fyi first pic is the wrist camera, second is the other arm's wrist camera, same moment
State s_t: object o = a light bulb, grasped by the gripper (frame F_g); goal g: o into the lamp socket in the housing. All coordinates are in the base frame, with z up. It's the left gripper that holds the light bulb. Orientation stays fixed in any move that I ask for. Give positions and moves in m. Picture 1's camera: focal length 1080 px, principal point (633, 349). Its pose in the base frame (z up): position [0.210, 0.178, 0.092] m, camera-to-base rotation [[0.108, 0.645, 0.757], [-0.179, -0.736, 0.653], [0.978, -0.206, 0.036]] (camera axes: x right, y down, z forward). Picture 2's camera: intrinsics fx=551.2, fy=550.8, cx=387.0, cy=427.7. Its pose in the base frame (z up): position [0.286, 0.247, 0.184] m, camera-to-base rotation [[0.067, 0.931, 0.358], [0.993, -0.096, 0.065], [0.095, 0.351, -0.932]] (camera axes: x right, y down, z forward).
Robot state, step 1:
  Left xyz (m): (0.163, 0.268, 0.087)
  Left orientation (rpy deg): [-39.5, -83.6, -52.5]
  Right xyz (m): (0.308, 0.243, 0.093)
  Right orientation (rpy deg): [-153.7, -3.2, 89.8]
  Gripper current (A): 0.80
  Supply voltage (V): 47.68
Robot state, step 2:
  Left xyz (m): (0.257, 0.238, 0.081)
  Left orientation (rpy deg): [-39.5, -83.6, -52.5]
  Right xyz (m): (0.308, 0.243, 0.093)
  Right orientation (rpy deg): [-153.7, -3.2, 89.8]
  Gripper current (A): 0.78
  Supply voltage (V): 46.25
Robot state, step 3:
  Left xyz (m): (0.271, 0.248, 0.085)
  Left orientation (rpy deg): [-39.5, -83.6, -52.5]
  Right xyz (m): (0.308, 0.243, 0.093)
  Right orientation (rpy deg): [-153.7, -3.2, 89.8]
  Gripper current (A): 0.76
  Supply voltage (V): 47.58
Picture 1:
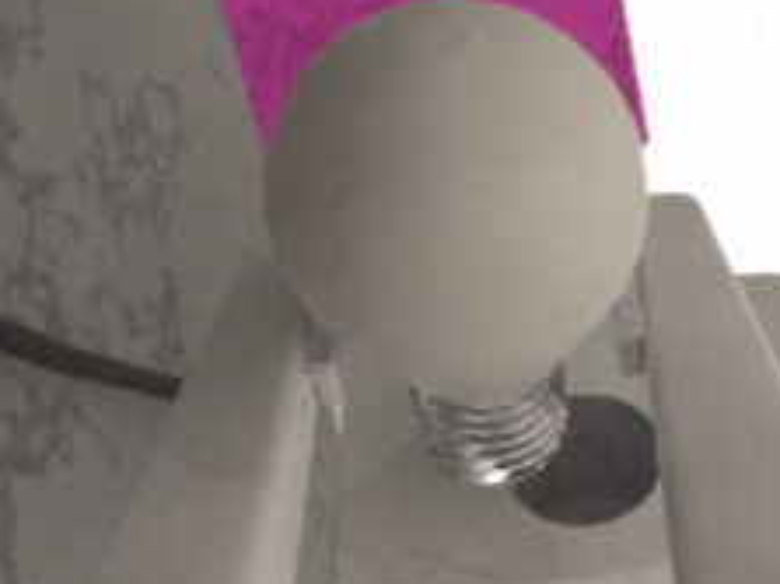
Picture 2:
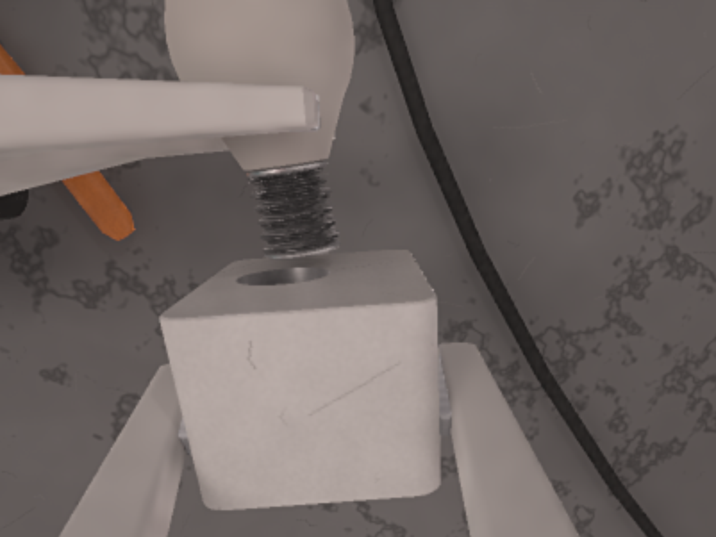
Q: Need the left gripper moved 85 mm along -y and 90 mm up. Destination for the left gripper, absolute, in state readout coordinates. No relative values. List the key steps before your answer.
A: Now at (0.271, 0.248, 0.085)
Move by (0.000, -0.085, 0.090)
x: 0.271 + 0.000 = 0.271
y: 0.248 - 0.085 = 0.163
z: 0.085 + 0.090 = 0.175
=> (0.271, 0.163, 0.175)
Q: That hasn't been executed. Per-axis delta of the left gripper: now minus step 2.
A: (0.014, 0.010, 0.004)
